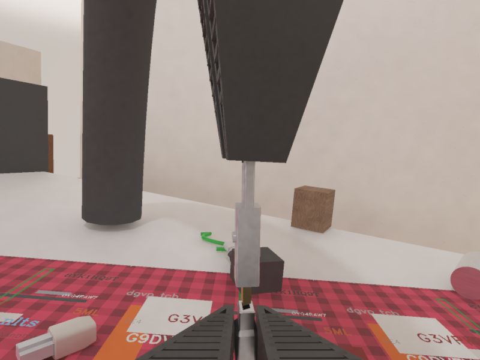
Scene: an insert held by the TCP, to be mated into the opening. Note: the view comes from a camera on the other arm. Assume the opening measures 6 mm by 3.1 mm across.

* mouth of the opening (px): (245, 305)
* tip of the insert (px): (246, 301)
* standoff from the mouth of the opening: 16.6 mm
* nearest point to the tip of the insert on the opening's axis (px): (246, 266)
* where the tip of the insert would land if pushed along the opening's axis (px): (245, 349)
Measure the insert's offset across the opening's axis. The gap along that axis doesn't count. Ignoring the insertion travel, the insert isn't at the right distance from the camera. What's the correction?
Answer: Move it farther from the camera.
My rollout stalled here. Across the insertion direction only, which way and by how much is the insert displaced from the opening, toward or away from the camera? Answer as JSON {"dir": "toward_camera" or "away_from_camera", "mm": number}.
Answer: {"dir": "toward_camera", "mm": 25.2}
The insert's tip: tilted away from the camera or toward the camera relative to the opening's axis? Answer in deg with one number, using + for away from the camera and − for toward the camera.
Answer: 0.1
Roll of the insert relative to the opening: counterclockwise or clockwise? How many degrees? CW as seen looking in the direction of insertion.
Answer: Can't tell exactly from this view: somewhere between 12.0° clockwise and 16.0° counterclockwise. I'd look again from closer, or from another side.
